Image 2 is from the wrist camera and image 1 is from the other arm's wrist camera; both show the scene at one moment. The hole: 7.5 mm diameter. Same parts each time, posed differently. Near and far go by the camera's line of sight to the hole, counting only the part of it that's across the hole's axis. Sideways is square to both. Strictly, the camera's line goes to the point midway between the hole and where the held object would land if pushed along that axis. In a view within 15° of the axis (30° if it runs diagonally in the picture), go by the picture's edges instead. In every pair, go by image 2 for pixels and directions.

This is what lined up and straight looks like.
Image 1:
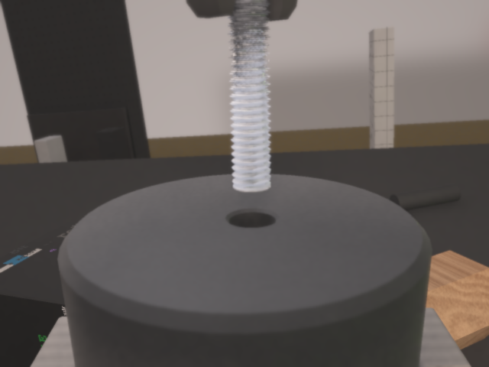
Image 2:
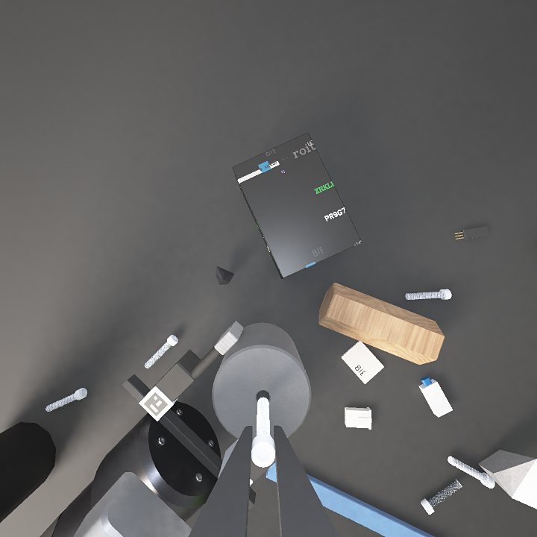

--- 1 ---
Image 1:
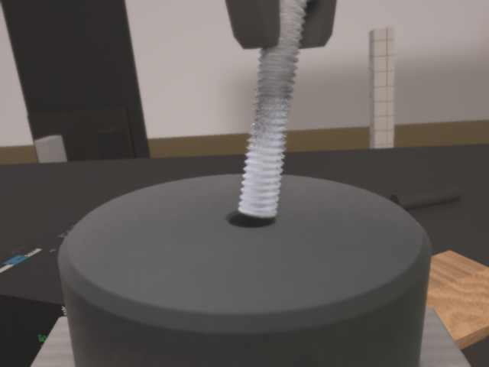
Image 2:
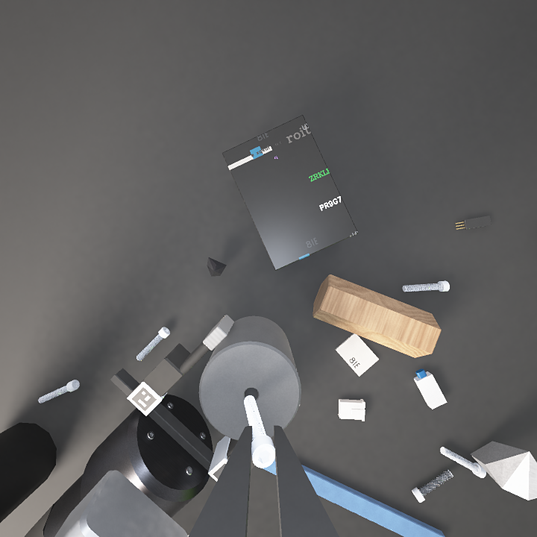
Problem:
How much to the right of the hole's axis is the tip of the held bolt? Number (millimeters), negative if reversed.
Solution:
-0.8
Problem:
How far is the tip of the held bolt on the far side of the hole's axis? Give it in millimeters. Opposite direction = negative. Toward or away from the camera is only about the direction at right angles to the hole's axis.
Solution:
2.1
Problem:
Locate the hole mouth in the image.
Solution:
(251, 395)

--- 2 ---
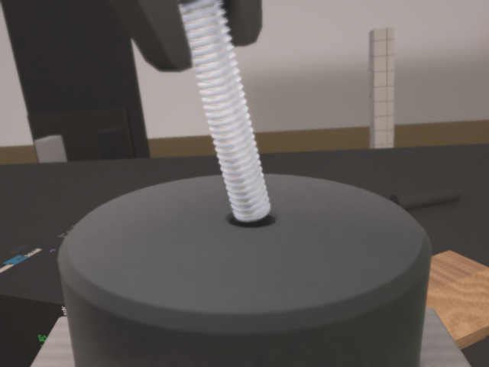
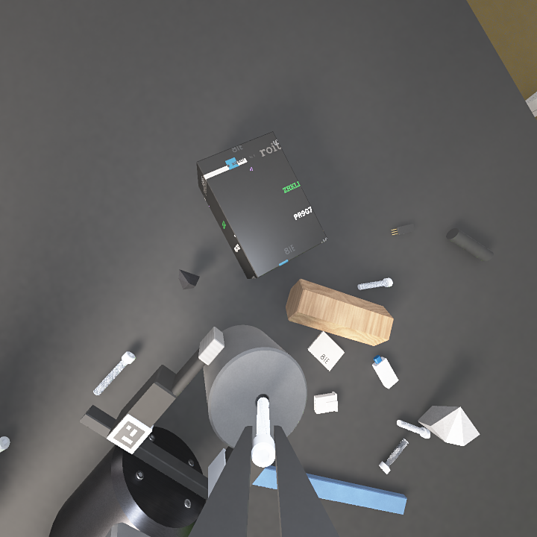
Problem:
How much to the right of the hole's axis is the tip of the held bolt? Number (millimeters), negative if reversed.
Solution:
0.1
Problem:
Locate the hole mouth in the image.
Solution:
(262, 401)

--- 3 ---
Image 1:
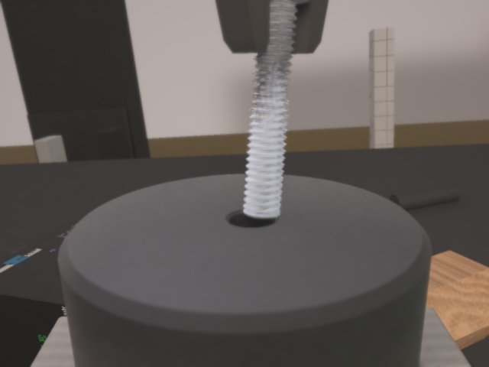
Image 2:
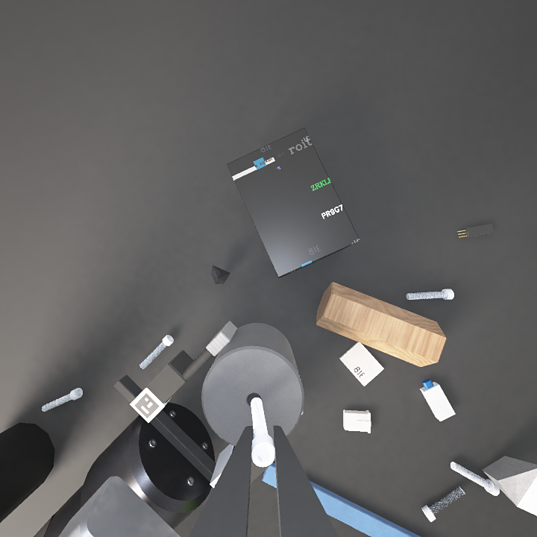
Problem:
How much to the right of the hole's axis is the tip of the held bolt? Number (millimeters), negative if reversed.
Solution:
1.4
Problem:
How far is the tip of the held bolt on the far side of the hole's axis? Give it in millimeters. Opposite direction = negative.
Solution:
0.7
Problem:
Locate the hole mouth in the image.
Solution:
(253, 400)
